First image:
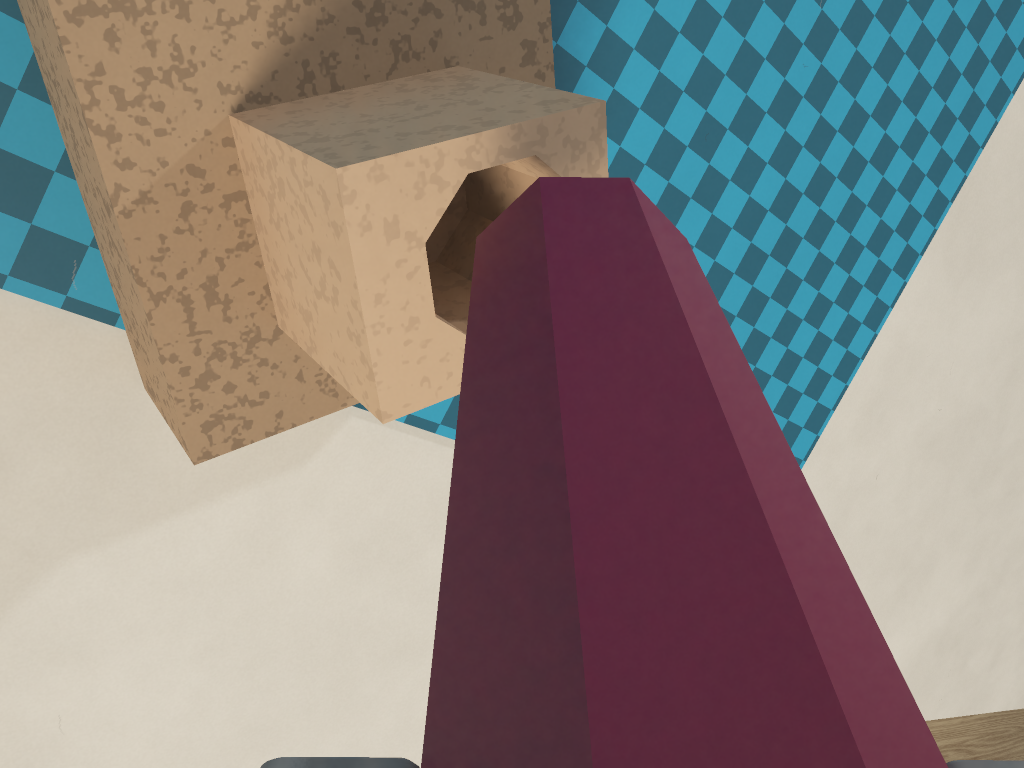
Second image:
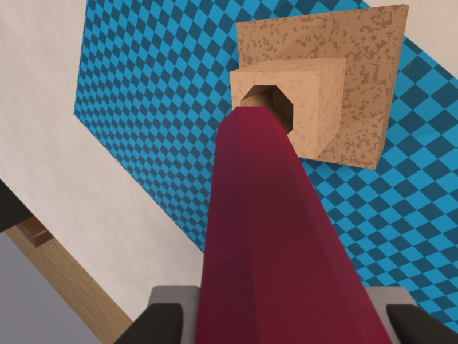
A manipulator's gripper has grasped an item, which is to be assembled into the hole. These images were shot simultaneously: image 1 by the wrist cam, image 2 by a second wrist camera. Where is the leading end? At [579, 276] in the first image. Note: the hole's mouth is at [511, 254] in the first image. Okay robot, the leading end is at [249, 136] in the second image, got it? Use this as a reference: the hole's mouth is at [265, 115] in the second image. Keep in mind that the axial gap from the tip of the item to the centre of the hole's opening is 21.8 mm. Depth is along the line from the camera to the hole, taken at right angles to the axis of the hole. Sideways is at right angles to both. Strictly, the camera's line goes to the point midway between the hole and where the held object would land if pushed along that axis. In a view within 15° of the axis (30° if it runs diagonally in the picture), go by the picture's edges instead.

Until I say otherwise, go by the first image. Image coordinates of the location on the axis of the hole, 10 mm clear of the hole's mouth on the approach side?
[547, 272]
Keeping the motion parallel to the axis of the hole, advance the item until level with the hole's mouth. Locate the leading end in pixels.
[495, 236]
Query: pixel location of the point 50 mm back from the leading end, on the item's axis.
[614, 482]
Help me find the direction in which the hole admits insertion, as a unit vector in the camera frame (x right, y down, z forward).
[-0.55, -0.38, 0.75]
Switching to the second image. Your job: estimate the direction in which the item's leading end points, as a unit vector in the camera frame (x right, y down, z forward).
[0.00, -0.48, 0.88]
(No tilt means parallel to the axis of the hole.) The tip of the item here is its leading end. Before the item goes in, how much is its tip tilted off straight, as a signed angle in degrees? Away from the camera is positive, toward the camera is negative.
+28°
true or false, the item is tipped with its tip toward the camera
false
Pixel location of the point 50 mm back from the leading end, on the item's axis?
[260, 198]
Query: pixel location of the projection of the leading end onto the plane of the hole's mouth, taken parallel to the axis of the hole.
[270, 122]
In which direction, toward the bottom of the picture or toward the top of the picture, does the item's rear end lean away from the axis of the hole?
Down
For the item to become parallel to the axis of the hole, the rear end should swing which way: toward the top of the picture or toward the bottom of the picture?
Up
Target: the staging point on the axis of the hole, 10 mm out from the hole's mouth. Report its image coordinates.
[256, 120]
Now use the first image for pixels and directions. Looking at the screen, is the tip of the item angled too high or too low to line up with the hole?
Too high
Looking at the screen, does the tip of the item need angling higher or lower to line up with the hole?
Lower
